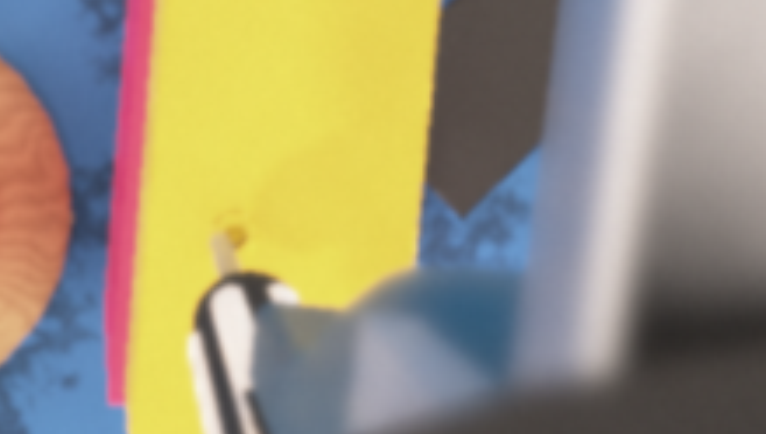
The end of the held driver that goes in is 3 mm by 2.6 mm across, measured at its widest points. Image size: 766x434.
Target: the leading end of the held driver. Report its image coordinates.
(219, 242)

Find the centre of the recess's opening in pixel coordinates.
(234, 237)

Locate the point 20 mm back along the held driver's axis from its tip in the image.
(232, 278)

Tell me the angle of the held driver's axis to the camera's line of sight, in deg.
13

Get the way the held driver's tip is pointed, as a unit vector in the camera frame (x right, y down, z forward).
[-0.02, -0.16, 0.99]

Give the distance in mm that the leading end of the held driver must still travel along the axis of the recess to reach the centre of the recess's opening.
Unclear from nearly end-on: about 0 to 20 mm. A side view would help.

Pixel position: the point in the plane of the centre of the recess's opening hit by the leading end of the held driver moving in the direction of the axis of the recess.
(218, 240)

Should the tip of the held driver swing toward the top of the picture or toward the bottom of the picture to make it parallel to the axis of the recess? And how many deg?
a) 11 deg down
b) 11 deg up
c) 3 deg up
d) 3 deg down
d

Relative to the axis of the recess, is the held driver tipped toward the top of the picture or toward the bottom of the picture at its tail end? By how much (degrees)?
3 deg down

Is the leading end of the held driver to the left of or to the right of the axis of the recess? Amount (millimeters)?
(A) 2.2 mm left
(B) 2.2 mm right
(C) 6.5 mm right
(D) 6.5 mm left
A

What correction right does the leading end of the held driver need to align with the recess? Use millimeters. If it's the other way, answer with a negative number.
2.2

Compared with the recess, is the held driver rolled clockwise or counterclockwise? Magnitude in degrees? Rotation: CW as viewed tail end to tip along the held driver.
Can't tell exactly from this view: probably between 10 deg clockwise and 27 deg counterclockwise. I'd look again from closer, or from another side.

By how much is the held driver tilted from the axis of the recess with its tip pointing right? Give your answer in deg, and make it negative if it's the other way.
0

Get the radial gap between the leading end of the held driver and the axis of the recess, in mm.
2.2
